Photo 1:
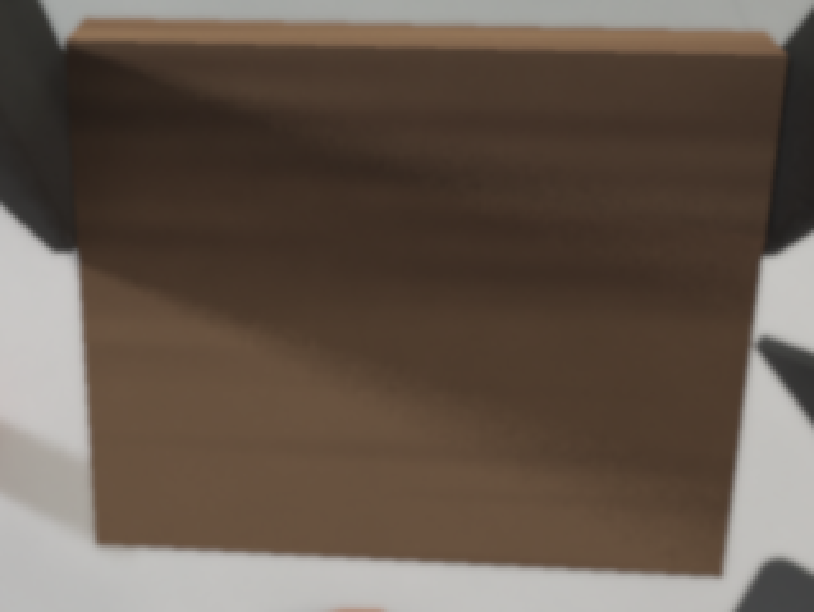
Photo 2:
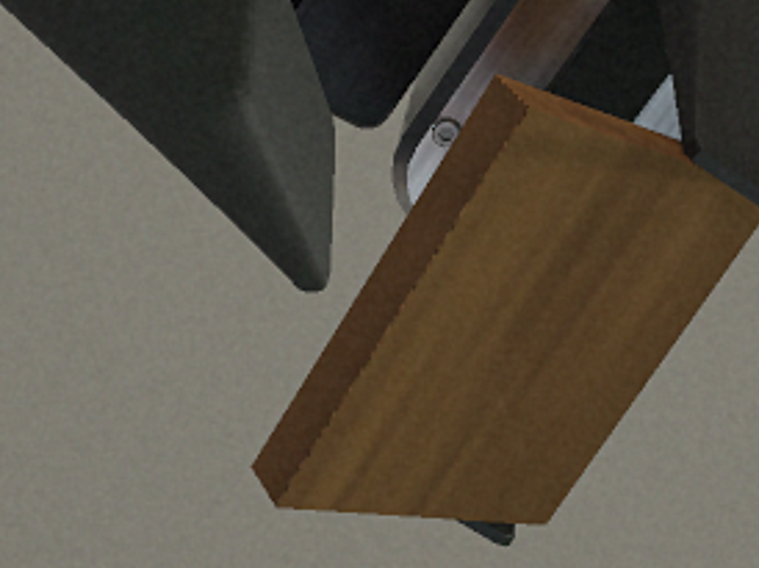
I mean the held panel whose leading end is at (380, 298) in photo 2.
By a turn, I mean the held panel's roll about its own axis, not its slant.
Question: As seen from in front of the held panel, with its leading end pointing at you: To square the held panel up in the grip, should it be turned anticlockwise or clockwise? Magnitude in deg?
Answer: Clockwise, 4.4 degrees
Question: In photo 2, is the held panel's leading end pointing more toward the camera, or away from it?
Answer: Toward
